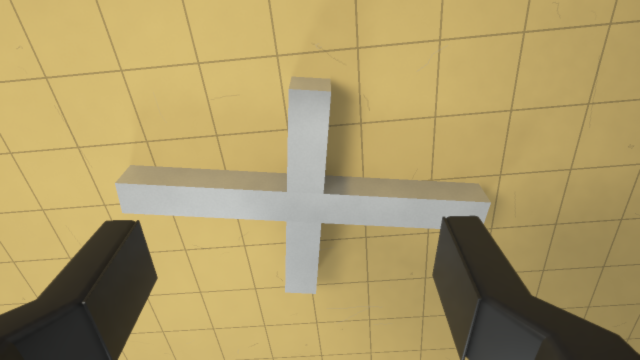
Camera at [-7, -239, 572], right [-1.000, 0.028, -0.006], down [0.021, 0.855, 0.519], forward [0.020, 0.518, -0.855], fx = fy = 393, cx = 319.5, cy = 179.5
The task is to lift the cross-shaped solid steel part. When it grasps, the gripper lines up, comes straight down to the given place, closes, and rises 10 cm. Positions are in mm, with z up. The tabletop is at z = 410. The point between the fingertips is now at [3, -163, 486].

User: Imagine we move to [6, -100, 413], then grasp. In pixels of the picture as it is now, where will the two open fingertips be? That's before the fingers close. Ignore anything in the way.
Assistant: [224, 249] and [381, 248]

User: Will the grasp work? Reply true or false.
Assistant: true

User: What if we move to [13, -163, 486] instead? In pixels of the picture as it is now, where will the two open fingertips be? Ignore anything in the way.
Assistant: [116, 250] and [403, 247]

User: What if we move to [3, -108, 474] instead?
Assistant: [196, 339] and [411, 337]
